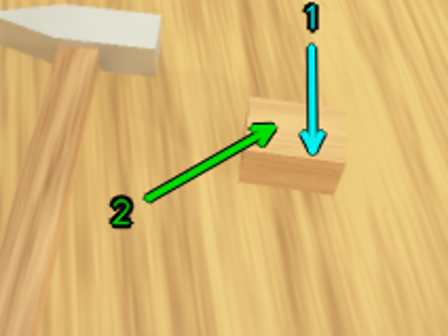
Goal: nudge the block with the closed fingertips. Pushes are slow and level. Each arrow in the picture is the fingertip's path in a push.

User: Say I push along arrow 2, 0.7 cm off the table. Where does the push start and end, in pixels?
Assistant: From (148, 198) to (272, 127)

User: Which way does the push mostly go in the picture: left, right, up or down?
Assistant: right

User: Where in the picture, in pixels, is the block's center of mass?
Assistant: (291, 146)

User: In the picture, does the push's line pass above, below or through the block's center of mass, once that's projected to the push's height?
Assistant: Above it

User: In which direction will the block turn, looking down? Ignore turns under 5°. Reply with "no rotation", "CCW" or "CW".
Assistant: CW
